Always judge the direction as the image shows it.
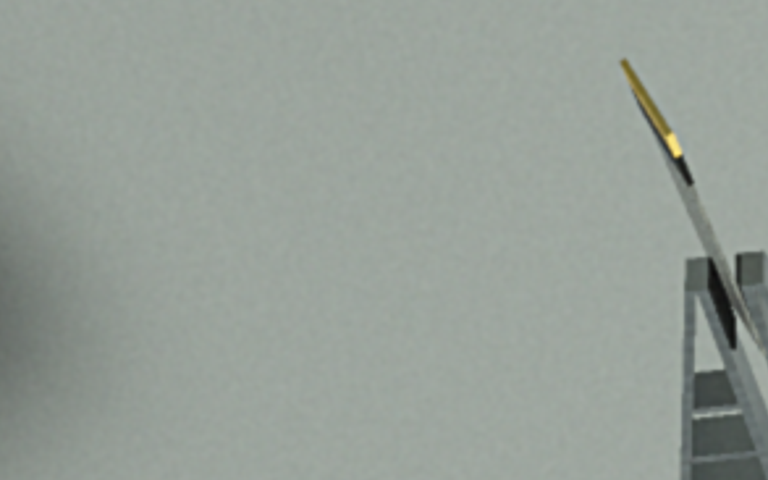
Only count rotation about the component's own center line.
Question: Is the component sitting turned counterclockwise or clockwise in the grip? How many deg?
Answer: 26 degrees counterclockwise
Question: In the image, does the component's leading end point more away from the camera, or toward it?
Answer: Toward
